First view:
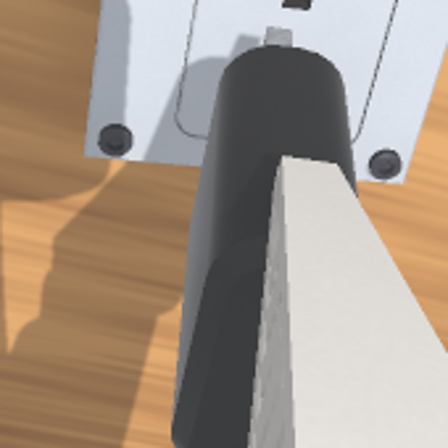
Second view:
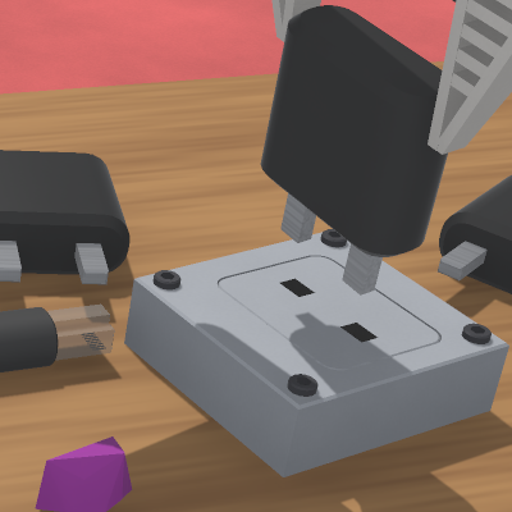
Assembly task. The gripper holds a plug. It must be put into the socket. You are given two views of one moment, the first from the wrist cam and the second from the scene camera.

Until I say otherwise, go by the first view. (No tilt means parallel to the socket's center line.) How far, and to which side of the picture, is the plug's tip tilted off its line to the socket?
6° to the right
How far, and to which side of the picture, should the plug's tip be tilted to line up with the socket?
6° to the left
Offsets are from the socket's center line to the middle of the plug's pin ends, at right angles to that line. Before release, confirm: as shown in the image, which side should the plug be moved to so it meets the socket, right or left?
Right
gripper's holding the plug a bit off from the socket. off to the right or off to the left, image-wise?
to the left
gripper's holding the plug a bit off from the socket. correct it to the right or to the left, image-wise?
to the right
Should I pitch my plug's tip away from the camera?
Yes.
